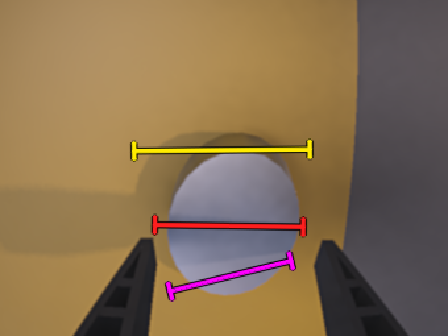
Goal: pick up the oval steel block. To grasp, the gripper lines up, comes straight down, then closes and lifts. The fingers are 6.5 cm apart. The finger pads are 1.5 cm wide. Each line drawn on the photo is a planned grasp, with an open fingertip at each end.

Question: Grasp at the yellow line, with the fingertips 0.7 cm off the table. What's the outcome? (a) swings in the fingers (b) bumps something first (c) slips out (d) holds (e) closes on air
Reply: c
